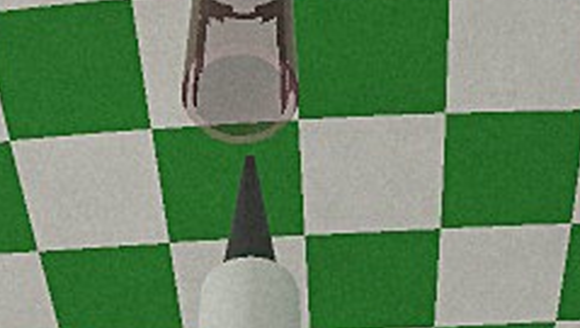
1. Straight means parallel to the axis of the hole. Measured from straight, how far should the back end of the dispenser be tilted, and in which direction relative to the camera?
4°, away from the camera

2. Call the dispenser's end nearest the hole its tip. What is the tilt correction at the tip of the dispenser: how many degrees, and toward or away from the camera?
4° toward the camera

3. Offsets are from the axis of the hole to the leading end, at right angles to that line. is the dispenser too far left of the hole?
no

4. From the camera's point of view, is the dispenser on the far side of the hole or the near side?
The far side

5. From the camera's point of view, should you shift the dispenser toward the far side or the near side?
The near side

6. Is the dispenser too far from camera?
Yes
